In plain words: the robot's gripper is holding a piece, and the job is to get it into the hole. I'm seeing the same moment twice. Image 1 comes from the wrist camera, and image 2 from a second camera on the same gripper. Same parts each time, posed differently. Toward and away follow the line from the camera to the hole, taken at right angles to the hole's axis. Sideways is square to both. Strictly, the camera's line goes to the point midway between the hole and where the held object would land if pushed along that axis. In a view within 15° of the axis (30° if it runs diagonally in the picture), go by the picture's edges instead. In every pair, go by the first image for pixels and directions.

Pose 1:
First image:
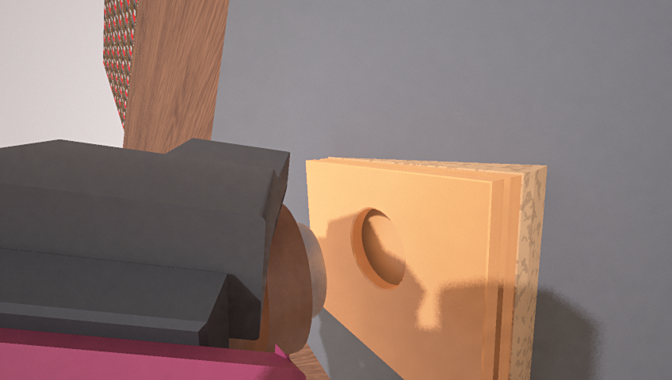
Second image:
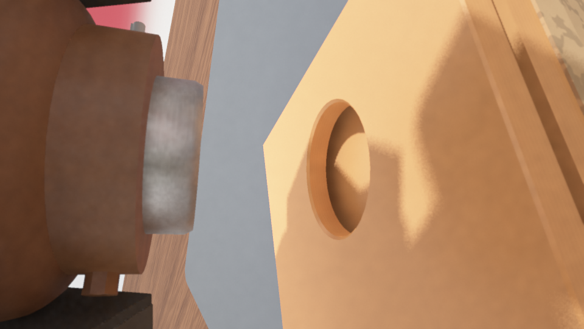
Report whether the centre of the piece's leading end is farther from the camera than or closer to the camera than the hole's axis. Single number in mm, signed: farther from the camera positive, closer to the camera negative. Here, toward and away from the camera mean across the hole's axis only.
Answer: -2.6
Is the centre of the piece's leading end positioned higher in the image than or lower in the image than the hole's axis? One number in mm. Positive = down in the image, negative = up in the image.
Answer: -0.7

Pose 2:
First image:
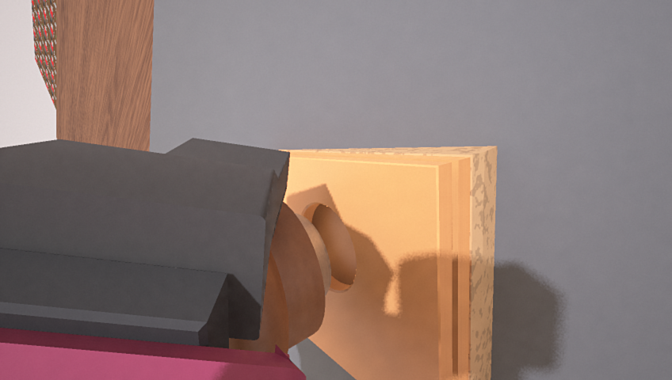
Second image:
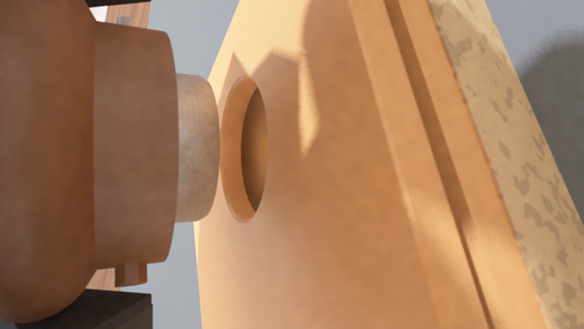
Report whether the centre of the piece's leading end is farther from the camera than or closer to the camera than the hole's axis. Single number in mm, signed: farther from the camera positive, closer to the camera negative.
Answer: 0.0
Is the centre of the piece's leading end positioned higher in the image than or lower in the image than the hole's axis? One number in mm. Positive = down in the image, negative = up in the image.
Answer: 0.0
